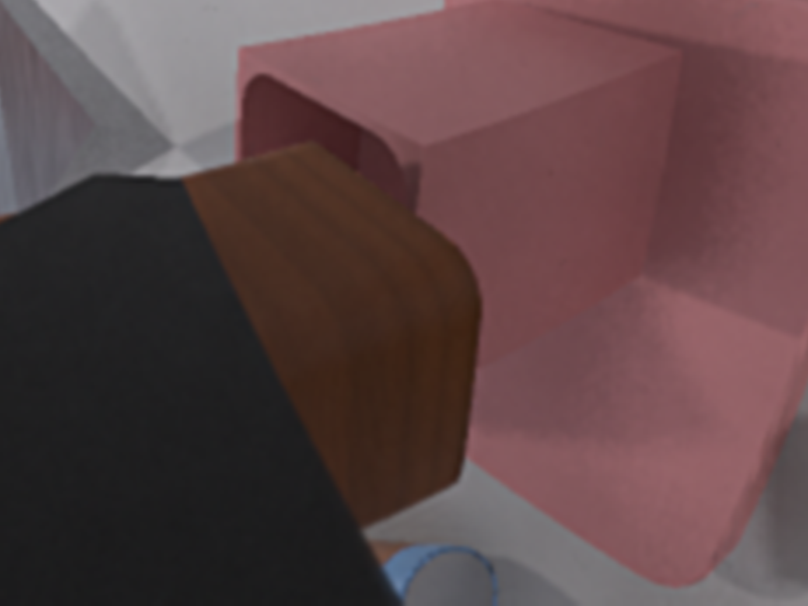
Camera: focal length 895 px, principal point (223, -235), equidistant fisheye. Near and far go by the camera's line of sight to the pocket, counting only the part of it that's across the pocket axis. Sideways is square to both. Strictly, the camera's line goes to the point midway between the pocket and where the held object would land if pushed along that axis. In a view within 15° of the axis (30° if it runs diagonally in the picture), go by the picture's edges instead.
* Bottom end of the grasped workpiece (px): (380, 313)
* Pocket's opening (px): (309, 225)
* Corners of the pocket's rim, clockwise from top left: (242, 59), (414, 153), (383, 400), (234, 273)
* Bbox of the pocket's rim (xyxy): [234, 59, 414, 400]
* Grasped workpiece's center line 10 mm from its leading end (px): (296, 346)
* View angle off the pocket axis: 58.6°
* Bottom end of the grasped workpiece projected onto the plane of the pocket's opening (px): (413, 300)
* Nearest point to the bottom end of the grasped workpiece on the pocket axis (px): (278, 234)
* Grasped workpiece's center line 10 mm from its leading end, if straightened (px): (301, 343)

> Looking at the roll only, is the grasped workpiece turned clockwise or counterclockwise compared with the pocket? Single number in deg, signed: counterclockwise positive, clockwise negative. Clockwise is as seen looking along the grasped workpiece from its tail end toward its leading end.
-0.3

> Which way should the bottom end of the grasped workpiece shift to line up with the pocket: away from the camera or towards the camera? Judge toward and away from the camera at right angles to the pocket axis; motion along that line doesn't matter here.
Away

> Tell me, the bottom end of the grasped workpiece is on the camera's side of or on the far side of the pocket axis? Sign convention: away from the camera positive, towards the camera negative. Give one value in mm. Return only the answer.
-14.8

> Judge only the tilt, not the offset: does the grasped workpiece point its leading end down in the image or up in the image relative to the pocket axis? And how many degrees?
Up, 0.9°

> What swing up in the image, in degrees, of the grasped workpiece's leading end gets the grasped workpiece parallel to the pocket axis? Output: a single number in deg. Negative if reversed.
-0.9

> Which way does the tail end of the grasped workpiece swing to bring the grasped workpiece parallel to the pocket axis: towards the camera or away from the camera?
Towards

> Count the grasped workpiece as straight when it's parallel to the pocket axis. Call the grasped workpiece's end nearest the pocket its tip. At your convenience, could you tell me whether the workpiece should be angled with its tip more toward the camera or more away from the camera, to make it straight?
Away
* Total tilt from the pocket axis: 7.4°
